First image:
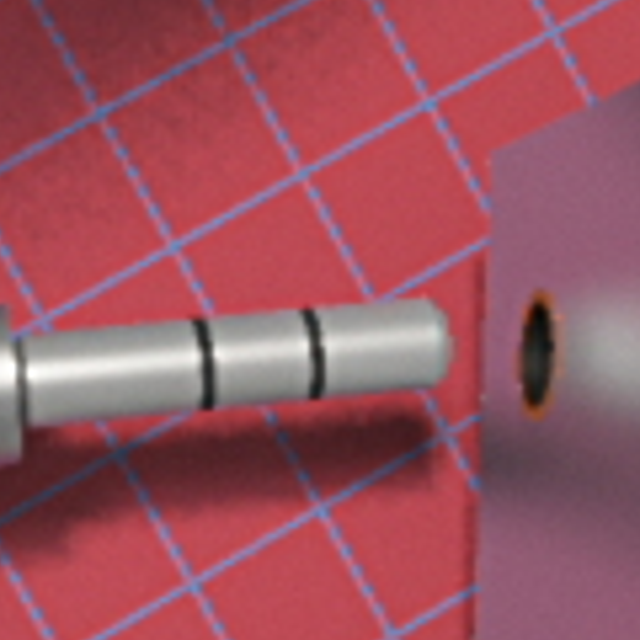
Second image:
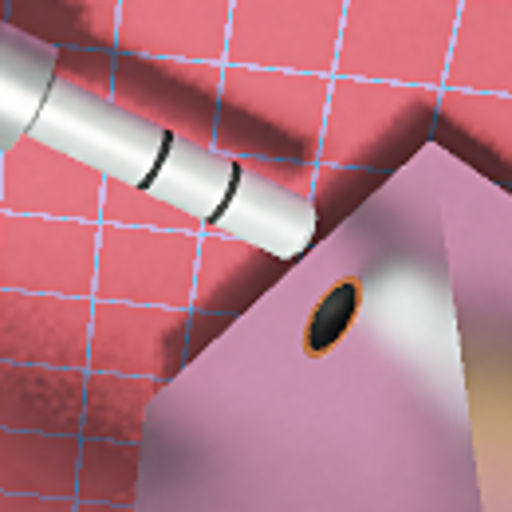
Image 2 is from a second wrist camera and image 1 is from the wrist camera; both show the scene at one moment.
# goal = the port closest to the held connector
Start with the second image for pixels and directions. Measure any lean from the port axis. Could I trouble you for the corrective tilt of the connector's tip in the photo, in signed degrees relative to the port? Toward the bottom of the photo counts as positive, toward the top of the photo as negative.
+7°
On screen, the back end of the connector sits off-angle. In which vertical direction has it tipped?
Down
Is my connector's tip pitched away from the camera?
No.
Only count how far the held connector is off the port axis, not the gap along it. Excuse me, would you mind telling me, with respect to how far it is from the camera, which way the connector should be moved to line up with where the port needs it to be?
Nearer the camera
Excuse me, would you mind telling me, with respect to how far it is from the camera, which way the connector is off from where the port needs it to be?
Too far from the camera
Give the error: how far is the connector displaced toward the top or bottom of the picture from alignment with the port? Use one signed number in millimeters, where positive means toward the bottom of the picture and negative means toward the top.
-5 mm
